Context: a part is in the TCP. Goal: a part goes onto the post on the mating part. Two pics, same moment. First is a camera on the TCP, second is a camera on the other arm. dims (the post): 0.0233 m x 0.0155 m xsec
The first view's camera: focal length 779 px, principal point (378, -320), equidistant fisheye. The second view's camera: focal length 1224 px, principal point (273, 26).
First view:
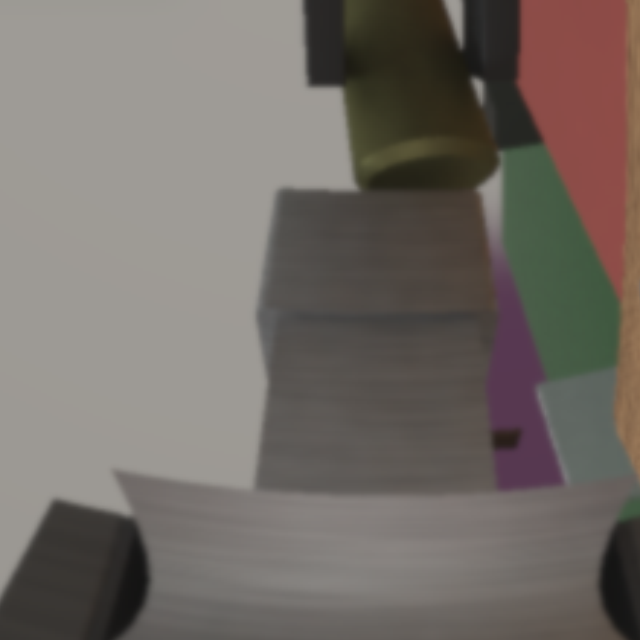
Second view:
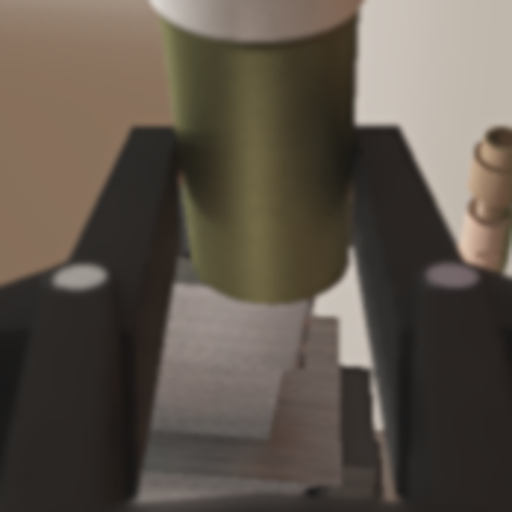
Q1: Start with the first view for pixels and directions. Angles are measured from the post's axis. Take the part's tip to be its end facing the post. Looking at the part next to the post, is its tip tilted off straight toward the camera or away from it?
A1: Its tip is tilted off away from the camera.
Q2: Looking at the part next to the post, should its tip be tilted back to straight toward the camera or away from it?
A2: Its tip should be tilted back toward the camera.
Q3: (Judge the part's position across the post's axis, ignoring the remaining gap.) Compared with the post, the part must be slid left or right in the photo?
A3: Right
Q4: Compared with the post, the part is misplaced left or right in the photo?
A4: Left
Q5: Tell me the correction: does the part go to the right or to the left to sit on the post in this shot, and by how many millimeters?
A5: To the right, 10 millimeters
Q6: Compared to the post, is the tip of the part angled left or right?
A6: Right.
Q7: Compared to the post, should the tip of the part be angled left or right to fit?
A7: Left.
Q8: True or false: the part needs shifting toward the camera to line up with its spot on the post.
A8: True
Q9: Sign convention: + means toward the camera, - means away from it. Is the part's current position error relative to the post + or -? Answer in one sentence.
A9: The error is -.
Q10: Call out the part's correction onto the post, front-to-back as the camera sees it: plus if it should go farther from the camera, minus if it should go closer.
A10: -8 mm
